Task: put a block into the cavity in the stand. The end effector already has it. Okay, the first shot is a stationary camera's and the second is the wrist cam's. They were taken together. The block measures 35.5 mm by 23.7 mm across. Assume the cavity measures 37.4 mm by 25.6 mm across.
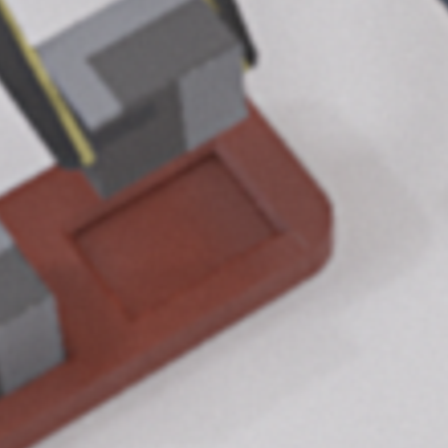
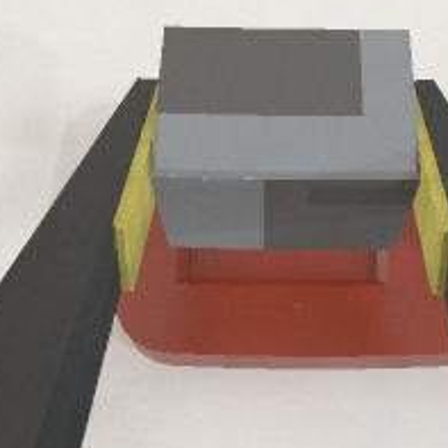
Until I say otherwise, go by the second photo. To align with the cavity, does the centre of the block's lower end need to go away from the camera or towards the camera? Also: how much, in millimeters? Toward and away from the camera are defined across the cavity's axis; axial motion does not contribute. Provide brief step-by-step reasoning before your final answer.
The second photo: leading end at (282, 184), cavity at (282, 216)
The first photo: leading end at (145, 120), cavity at (174, 227)
Let g be the gap along the axis, d the offset away from the second photo's camera, and s the offset to the right in the second photo
s ≈ -0.1 mm
In the second photo it looks 5.4 mm out along the axis: 0.37 g + 0.93 d = 5.4
In the first photo it looks 22.8 mm out along the axis: 0.51 g - 0.76 d - 0.4 s = 22.8
Solving: g = 33.4 mm, d = -7.5 mm
Answer: Away, 7.5 mm
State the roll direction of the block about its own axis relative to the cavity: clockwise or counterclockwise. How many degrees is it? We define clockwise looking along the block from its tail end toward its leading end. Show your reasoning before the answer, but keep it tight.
Across its leading end, its midline runs from (179, 181) to (386, 184)
Matched to the cavity, that would run from (179, 181) to (386, 184)
So it's rolled about 0°
Answer: 0°
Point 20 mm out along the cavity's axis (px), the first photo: (168, 179)
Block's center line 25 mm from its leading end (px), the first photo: (136, 54)
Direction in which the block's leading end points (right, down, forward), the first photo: [0.01, 0.56, 0.83]
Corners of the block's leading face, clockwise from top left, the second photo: (184, 122), (382, 125), (388, 247), (175, 243)
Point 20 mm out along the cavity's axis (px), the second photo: (283, 176)
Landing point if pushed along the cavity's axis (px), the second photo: (282, 251)
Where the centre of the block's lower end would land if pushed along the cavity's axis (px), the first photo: (155, 203)
